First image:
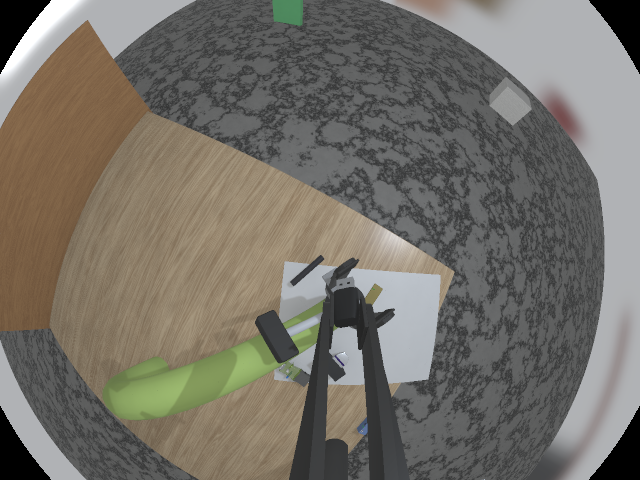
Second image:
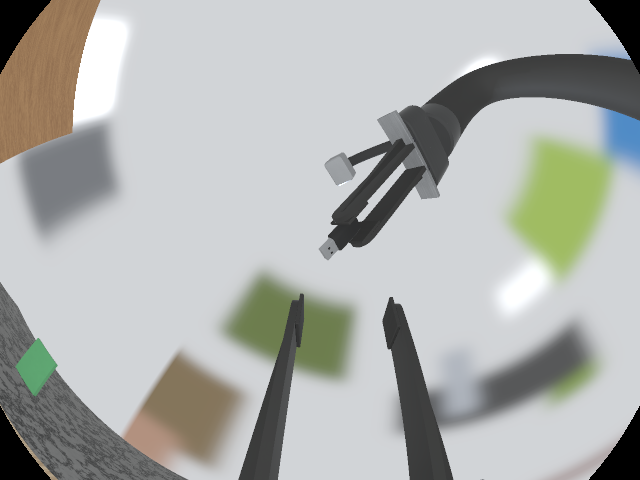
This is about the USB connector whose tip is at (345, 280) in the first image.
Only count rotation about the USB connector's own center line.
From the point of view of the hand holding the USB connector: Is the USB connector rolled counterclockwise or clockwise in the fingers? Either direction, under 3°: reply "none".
Counterclockwise
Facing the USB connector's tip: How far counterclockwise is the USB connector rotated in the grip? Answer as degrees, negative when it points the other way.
-22
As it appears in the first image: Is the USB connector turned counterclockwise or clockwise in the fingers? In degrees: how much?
22° counterclockwise
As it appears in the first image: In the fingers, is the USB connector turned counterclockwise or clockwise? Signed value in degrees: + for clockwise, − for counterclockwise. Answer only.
-22
